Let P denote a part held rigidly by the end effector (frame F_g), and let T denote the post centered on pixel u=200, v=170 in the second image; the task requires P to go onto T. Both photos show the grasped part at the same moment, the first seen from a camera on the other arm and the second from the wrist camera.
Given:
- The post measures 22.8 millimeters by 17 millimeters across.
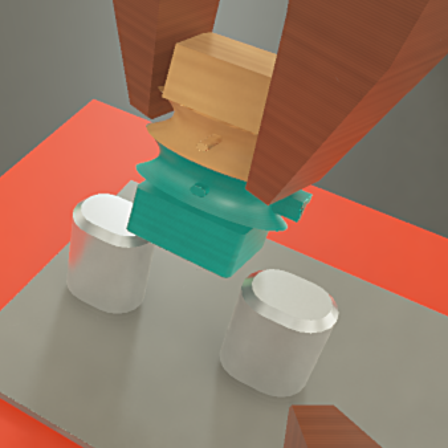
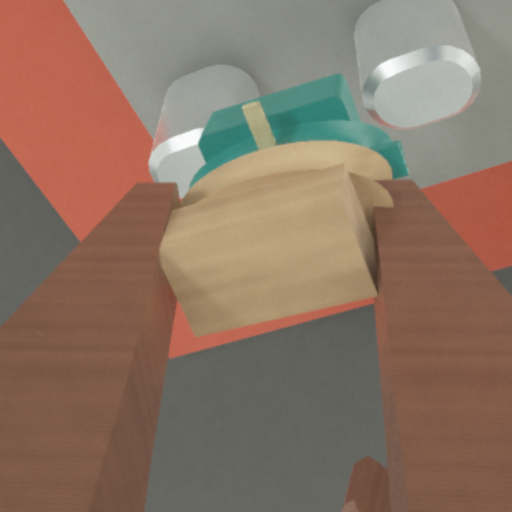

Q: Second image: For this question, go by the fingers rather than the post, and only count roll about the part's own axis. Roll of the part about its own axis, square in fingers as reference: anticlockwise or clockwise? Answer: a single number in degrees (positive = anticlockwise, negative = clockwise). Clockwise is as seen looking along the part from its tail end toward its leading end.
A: 18
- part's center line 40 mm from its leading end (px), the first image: (246, 79)
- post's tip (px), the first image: (116, 214)
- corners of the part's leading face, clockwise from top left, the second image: (207, 113), (343, 70), (380, 172), (248, 208)
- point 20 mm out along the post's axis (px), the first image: (125, 149)

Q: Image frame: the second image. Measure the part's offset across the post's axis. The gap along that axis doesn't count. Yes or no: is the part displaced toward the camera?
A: Yes

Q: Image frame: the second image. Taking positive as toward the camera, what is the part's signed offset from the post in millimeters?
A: +11 mm

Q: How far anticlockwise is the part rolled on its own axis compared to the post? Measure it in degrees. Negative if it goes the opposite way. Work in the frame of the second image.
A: -3

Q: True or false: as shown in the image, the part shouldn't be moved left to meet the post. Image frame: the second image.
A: False

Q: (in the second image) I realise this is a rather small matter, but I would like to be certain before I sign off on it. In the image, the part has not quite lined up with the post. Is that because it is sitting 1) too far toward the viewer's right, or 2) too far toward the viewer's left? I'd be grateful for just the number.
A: 1

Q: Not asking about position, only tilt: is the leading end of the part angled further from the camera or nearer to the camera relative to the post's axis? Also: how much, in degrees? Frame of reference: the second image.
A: further, 11°

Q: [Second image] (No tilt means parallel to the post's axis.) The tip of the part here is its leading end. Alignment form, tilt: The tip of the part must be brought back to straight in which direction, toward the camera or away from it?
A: The tip must be brought back 11° toward the camera.
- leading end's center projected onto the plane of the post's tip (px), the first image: (192, 246)

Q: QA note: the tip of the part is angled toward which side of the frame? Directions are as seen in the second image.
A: Right

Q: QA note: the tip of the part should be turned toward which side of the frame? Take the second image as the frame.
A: Left
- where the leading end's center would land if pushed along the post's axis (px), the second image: (293, 134)
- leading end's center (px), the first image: (194, 238)
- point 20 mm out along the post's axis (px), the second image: (189, 238)
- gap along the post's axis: 3 mm
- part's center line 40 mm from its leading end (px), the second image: (268, 255)
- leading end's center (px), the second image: (293, 142)

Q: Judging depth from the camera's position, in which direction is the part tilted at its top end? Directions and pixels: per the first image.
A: Away from the camera's position
